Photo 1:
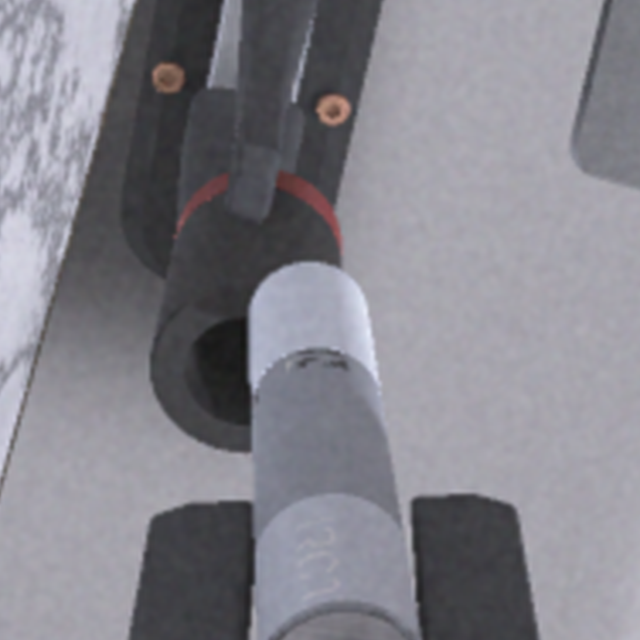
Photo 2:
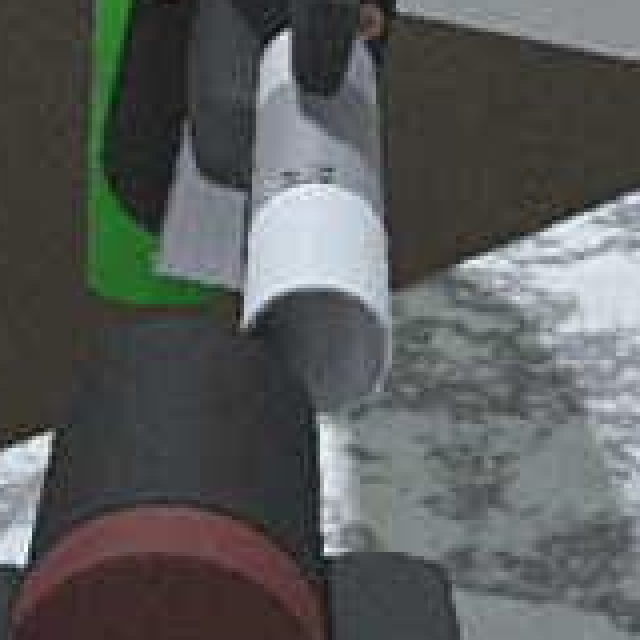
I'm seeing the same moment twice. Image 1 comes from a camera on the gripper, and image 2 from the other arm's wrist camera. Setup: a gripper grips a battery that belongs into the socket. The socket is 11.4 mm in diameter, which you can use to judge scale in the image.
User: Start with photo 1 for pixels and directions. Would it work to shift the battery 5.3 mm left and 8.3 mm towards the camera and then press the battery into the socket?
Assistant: No. That move goes the wrong way. Tilt the battery's tail end 4° left, pivoting on its leading end. Move the battery 5.3 mm left and 8.3 mm away from the camera. Then push it straight in.
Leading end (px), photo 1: (308, 313)
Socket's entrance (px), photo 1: (245, 372)
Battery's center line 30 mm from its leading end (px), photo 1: (328, 530)
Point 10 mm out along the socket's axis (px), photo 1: (238, 436)
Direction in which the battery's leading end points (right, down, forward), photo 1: [-0.06, -0.26, 0.96]
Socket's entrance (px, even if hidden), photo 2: (187, 433)
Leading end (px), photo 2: (316, 354)
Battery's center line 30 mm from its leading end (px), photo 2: (317, 146)
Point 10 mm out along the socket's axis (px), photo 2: (195, 355)
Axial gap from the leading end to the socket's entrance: 3.0 mm
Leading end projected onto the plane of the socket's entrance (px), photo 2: (317, 377)
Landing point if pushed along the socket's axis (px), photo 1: (308, 296)
